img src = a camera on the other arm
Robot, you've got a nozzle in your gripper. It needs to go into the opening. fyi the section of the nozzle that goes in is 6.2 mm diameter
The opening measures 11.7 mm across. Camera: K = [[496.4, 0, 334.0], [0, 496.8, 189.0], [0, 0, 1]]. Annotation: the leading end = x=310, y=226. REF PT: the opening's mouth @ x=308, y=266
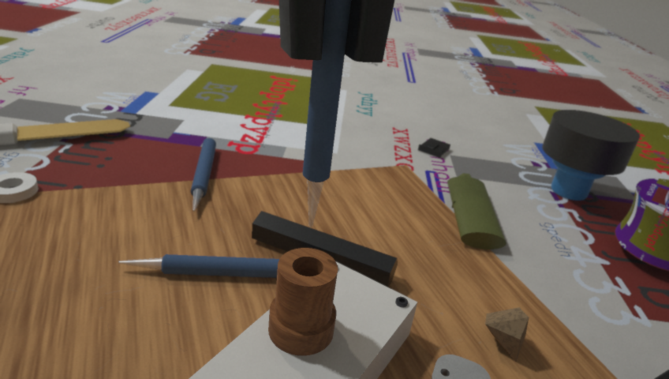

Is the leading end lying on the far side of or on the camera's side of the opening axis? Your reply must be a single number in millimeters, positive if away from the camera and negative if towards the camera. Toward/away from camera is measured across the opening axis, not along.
8.6

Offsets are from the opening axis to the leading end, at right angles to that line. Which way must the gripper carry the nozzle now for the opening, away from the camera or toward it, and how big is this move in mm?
Toward the camera, 8.6 mm.
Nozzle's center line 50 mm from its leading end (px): x=324, y=99
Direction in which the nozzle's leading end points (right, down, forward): [-0.11, 0.86, 0.50]
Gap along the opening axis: 11.9 mm
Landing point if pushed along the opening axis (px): x=308, y=252
